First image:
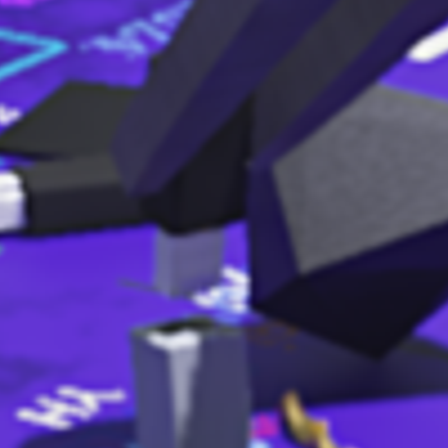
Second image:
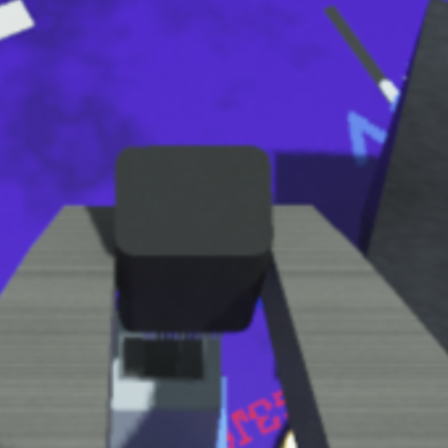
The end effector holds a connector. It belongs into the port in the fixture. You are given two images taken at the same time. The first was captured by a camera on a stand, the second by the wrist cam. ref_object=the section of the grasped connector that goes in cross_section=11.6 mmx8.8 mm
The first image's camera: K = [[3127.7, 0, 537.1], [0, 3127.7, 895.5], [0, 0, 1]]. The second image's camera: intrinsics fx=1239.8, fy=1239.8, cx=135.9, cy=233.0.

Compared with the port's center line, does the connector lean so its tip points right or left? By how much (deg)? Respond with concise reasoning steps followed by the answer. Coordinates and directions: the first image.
Tip at [187, 287]
20 mm back along its center line: [193, 193]
If it were straight, that would be at [178, 184]
The difference has a component of 13.8 px right
At about 5.29 px/mm, that's 13.8 / 5.29 = 2.6 mm
Its tail end leans asin(2.6 / 20) = 7° that way, so its tip points left
Answer: 7 degrees left
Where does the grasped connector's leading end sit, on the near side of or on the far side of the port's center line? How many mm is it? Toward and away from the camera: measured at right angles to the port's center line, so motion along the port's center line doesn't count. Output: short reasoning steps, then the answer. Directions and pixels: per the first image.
The first image: tip at [187, 287], port at [185, 328]
The second image: tip at [182, 317], port at [162, 357]
Let g be the gap along the axis, d the offset away from the first image's camera, and s the offset to the right in the first image
s ≈ 1.0 mm
In the first image it looks 7.7 mm out along the axis: 0.96 g + 0.27 d = 7.7
In the second image it looks 5.9 mm out along the axis: 0.5 g + 0.77 d - 0.4 s = 5.9
Solving: g = 7.0 mm, d = 3.6 mm
Answer: 3.6 mm to the far side
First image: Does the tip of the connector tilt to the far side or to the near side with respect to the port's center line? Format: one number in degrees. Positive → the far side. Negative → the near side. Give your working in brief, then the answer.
If it were straight, the connector would be seen about 75° from end-on
It's seen about 61° from end-on
Its tail end leans 75 - 61 = 14° to the near side, so its tip points to the far side
Answer: +14
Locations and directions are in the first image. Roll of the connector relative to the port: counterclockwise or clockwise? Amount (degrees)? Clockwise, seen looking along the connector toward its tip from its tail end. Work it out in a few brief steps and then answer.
Across its tip, its midline runs from [161, 293] to [213, 281]
Matched to the port, that would run from [161, 293] to [213, 282]
So it's rolled about 2° counterclockwise
Answer: 2 degrees counterclockwise
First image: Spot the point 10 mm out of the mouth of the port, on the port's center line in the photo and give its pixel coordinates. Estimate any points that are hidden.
[181, 277]
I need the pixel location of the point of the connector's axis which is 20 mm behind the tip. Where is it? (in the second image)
[186, 275]
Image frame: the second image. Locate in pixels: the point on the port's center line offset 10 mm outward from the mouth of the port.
[163, 322]
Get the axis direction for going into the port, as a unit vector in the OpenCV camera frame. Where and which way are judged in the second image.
[0.00, 0.59, 0.81]
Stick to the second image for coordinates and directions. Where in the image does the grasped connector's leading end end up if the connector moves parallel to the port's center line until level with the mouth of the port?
[180, 341]
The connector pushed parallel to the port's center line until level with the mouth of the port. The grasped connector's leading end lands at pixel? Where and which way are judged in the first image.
[190, 322]
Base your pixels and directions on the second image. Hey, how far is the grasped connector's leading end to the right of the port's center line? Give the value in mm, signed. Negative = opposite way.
+2.6
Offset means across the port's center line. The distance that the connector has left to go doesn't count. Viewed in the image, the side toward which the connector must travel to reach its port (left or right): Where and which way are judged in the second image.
Left
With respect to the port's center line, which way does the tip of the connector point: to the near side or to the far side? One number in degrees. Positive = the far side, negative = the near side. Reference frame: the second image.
+16
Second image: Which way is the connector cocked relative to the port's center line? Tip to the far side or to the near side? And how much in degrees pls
16 degrees to the far side
